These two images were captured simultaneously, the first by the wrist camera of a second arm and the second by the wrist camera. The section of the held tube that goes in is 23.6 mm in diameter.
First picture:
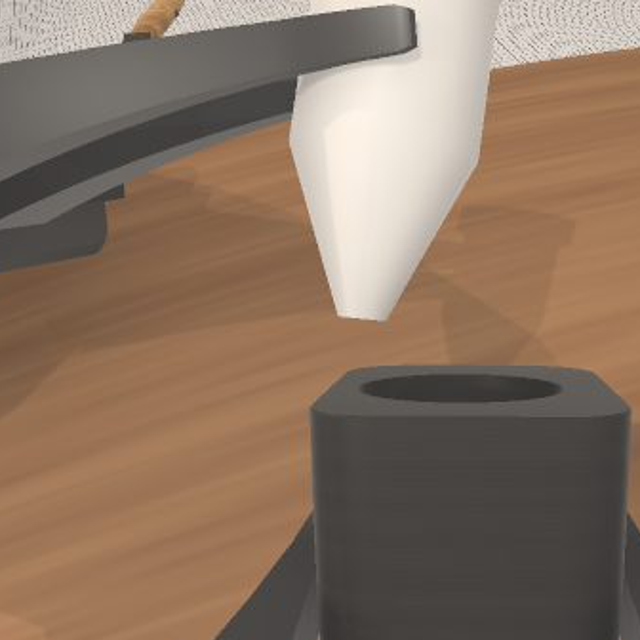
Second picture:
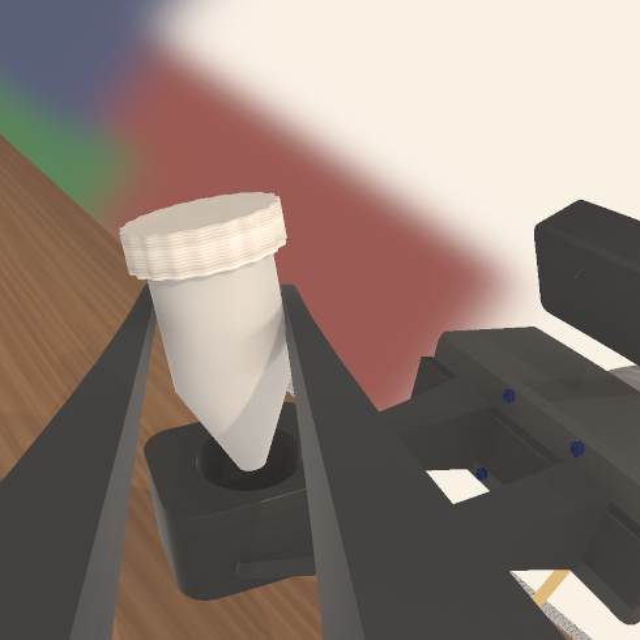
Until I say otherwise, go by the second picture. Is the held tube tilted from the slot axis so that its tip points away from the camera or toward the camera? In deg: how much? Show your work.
If it were straight, the held tube would be seen about 51° from end-on
It's seen about 56° from end-on
Its back end leans 56 - 51 = 5° away from the camera, so its tip points toward the camera
So: 5 degrees toward
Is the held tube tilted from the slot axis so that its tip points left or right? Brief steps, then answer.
Tip at (252, 462)
50 mm back along its center line: (203, 232)
If it were straight, that would be at (235, 234)
The difference has a component of 33.0 px left
At about 5.64 px/mm, that's 33.0 / 5.64 = 5.9 mm
Its back end leans asin(5.9 / 50) = 7° that way, so its tip points right
So: Right
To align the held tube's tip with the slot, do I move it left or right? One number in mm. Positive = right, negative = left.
-0.6
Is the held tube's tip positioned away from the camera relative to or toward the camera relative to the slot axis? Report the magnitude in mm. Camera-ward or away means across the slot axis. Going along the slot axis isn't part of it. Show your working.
The second picture: tip at (252, 462), slot at (248, 455)
The first picture: tip at (361, 318), slot at (460, 386)
Let g be the gap along the axis, d the offset away from the second picture's camera, and s the offset to the right in the second picture
s ≈ 0.6 mm
In the second picture it looks -1.5 mm out along the axis: 0.79 g + 0.62 d = -1.5
In the first picture it looks -12.3 mm across the axis (right is positive): 0.95 d - 0.3 s = -12.3
Solving: g = 8.1 mm, d = -12.8 mm
So: 12.8 mm toward
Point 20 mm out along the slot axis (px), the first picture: (461, 221)
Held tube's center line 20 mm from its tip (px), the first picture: (382, 161)
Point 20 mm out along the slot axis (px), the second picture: (243, 383)
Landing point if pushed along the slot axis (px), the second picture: (253, 491)
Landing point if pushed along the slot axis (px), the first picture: (362, 383)
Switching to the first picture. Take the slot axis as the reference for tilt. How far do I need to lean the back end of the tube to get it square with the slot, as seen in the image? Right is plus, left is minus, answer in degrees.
-7°
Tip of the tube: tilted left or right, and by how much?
Left by 7°
